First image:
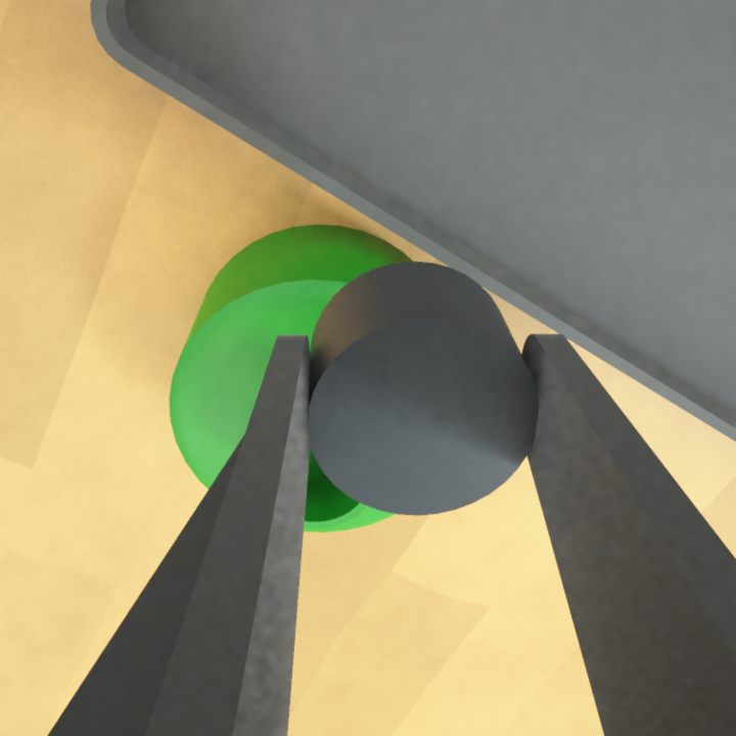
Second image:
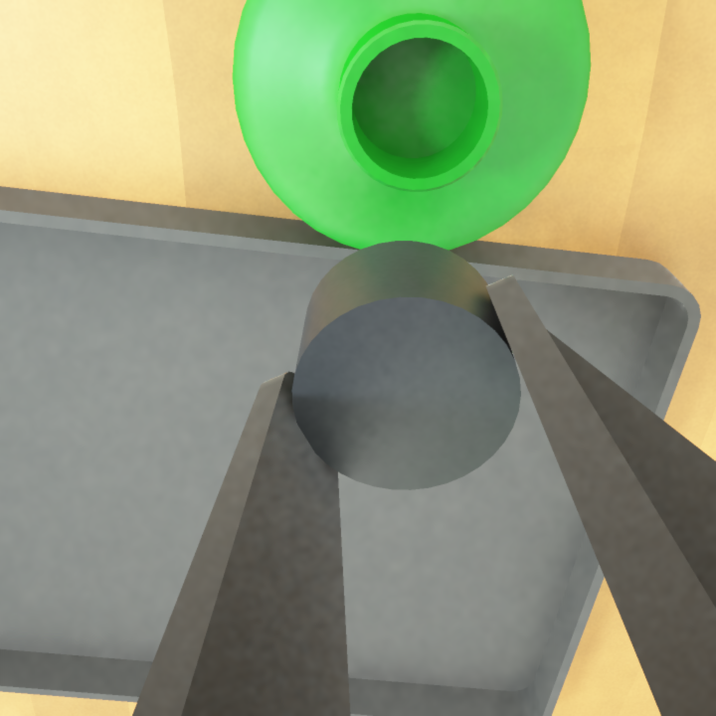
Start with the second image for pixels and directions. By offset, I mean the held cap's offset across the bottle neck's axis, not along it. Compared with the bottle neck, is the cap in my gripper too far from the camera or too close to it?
It's too far from the camera.
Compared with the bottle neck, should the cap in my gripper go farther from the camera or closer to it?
It should go closer to the camera.
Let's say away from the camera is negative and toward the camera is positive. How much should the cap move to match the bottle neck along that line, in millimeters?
+28.8 mm
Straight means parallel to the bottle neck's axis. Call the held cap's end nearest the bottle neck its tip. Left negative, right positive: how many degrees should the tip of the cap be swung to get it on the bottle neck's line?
-2°
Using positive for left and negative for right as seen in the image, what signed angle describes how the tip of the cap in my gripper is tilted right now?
-2°
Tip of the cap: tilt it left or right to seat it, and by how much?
Left by 2°
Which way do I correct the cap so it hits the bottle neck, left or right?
right
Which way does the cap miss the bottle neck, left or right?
left
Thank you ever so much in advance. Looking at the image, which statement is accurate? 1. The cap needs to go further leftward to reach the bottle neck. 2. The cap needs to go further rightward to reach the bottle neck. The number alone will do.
2
